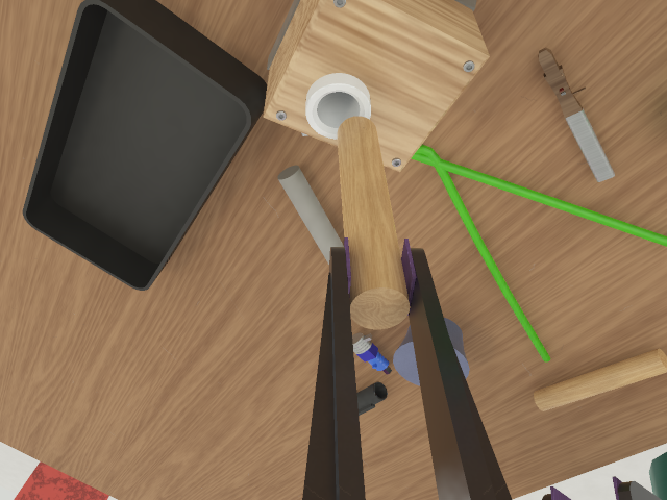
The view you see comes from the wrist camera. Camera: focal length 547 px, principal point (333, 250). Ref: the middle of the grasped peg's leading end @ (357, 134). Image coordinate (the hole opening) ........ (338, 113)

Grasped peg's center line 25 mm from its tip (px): (361, 170)
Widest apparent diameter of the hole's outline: 43 px
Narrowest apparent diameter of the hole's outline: 36 px
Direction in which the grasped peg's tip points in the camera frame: [-0.03, -0.64, 0.76]
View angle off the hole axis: 35 degrees
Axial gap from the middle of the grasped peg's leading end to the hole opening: 6.0 mm
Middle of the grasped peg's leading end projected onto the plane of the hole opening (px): (356, 124)
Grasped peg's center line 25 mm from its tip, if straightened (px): (359, 179)

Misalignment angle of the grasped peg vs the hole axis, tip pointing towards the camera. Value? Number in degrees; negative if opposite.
-8

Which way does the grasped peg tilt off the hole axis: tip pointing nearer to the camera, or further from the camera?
Further

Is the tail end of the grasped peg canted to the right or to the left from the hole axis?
Right

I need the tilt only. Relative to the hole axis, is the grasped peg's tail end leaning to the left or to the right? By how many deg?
2 degrees right

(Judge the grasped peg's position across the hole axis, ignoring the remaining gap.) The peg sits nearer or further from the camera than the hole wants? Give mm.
Further, 5.4 mm.

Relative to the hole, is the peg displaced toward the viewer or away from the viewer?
Away from the viewer
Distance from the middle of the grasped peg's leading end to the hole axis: 8.4 mm
